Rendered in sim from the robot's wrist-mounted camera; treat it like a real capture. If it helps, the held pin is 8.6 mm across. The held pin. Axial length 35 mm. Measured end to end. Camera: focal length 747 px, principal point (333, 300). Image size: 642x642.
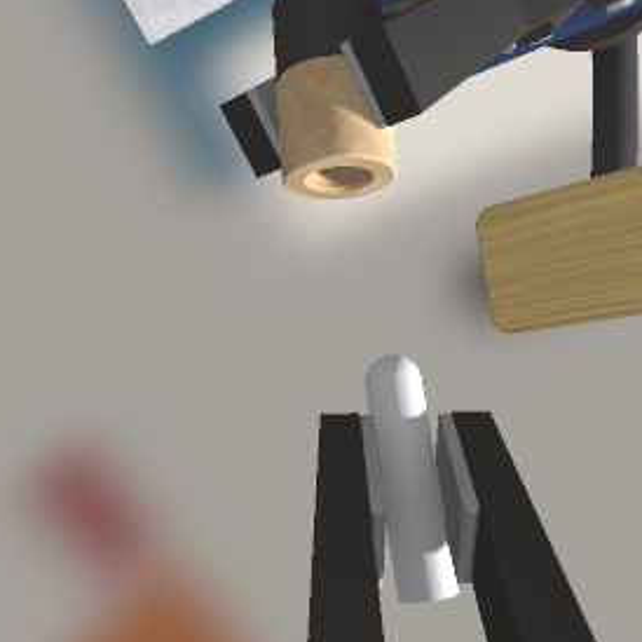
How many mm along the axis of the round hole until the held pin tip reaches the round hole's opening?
26 mm
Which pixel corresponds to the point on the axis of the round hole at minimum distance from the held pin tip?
(352, 350)
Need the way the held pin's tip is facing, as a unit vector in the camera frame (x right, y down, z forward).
[-0.14, -0.96, 0.24]
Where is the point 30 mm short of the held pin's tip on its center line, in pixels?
(422, 561)
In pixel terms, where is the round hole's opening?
(339, 180)
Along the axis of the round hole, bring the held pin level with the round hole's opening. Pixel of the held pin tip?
(374, 194)
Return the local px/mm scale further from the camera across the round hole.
2.5
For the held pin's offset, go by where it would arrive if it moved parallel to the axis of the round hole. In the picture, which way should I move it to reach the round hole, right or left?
left
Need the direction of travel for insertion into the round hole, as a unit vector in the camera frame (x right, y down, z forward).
[-0.07, -0.97, 0.22]
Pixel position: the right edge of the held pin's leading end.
(401, 353)
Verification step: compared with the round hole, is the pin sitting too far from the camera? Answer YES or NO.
YES
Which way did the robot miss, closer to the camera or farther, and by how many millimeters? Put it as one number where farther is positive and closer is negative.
+8 mm
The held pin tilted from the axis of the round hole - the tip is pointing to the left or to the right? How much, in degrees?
left, 4°
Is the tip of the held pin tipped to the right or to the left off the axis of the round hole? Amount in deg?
left, 4°
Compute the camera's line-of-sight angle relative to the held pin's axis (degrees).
81°
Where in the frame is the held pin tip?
(388, 355)
